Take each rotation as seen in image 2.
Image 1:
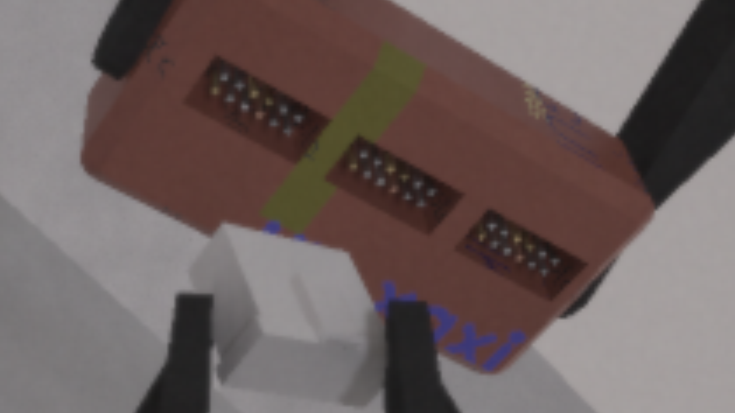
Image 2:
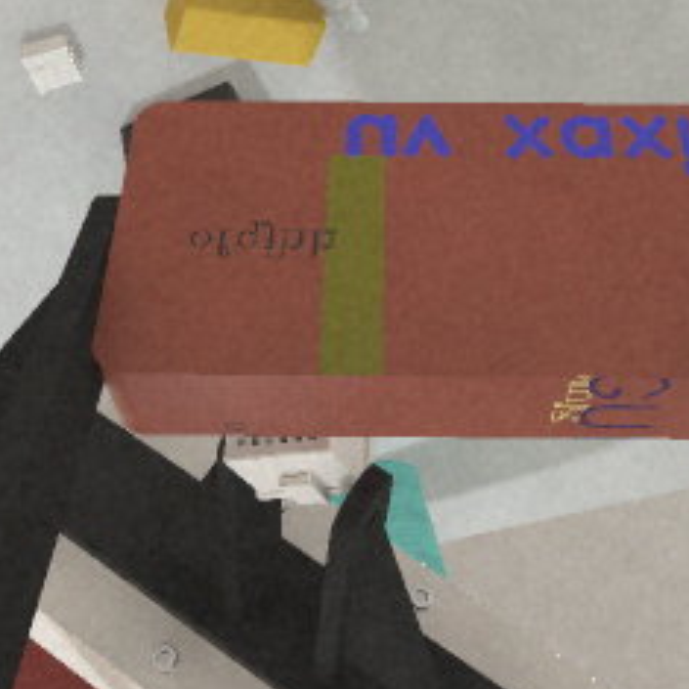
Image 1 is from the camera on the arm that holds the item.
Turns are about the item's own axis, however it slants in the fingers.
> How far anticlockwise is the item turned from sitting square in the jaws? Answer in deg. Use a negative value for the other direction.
31.9
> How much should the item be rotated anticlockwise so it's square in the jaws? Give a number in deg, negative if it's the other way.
-31.9
